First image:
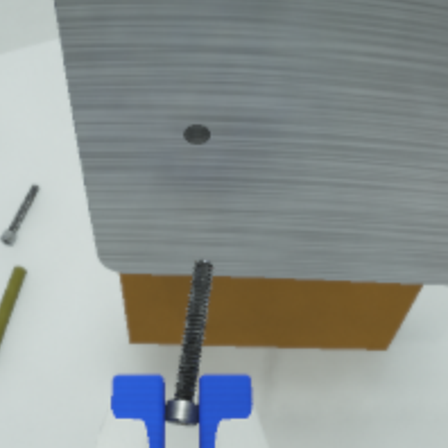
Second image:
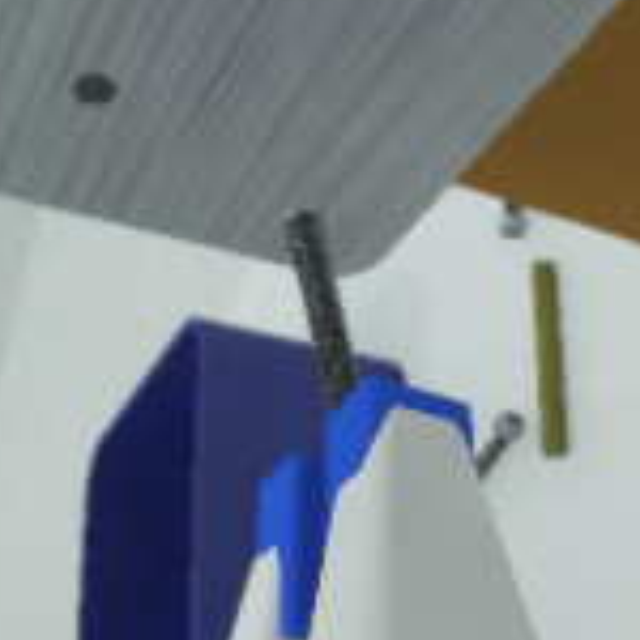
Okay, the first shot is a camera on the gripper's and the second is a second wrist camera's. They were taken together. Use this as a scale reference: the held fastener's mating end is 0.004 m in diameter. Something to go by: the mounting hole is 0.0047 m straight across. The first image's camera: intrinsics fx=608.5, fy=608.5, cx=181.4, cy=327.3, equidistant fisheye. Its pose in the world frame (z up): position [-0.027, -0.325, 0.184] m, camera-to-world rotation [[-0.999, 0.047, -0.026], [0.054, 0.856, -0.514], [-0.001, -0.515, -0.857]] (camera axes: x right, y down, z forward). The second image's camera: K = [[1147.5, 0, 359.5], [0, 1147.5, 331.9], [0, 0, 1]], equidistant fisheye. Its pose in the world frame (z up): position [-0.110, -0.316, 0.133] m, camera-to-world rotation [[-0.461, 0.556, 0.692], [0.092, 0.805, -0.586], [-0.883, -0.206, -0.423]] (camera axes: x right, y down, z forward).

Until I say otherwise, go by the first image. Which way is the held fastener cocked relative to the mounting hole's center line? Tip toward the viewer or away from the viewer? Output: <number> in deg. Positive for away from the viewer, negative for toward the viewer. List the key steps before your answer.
If it were straight, the held fastener would be seen about 53° from end-on
It's seen about 68° from end-on
Its rear end leans 68 - 53 = 15° away from the viewer, so its tip points toward the viewer
Answer: -15

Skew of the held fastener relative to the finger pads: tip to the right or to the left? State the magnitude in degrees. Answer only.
9° right

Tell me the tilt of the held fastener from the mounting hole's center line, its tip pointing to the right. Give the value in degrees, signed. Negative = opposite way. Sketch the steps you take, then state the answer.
Tip at [204, 263]
30 mm back along its center line: [180, 420]
If it were straight, that would be at [201, 410]
The difference has a component of 21.1 px to the left
At about 5.88 px/mm, that's 21.1 / 5.88 = 3.6 mm
Its rear end leans asin(3.6 / 30) = 7° that way, so its tip points to the right
Answer: 7

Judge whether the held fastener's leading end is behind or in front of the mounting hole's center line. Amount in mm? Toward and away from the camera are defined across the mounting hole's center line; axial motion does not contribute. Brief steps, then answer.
The first image: tip at [204, 263], mounting hole at [197, 134]
The second image: tip at [303, 216], mounting hole at [94, 90]
Let g be the gap along the axis, d the offset away from the first image's camera, and s the offset to the right in the first image
s ≈ 1.9 mm
In the first image it looks 24.1 mm out along the axis: 0.65 g + 0.76 d - 0.01 s = 24.1
In the second image it looks 22.3 mm across the axis (right is positive): 0.98 d + 0.21 s = 22.3
Solving: g = 11.0 mm, d = 22.3 mm
Answer: 22.3 mm behind

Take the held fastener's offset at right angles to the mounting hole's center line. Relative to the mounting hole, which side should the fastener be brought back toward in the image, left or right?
Left
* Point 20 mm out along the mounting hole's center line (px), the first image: [194, 221]
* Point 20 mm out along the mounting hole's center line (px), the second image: [75, 248]
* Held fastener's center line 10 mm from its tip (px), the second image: [323, 307]
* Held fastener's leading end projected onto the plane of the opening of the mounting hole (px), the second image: [300, 134]
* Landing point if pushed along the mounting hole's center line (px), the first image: [205, 219]
